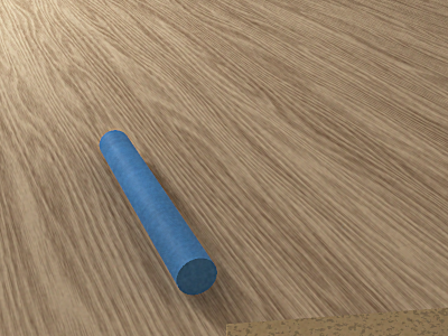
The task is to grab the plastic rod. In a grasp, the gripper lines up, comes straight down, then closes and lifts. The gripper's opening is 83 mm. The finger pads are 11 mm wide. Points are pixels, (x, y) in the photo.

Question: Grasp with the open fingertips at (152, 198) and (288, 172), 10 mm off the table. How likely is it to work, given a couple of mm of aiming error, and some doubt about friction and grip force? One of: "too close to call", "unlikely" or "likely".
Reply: unlikely
